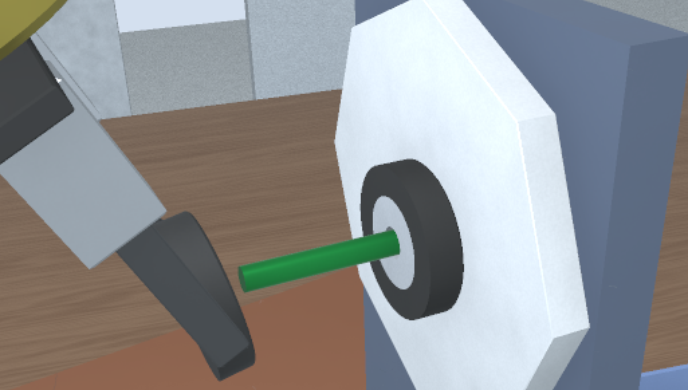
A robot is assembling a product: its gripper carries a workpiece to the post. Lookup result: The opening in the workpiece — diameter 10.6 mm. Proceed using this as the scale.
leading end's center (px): [220, 286]
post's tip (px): [241, 279]
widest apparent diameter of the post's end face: 27 px
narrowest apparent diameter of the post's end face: 5 px
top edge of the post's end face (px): [238, 266]
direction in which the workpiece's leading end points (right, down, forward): [0.88, -0.39, 0.27]
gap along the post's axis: 6.2 mm
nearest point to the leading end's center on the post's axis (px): [221, 284]
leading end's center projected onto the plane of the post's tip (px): [240, 282]
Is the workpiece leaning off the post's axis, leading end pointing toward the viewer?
yes
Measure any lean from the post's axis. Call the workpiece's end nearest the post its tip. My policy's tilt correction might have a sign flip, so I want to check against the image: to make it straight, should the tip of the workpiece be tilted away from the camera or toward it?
The tip should be tilted away from the camera.
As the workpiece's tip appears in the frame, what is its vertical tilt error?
Tip tilted up
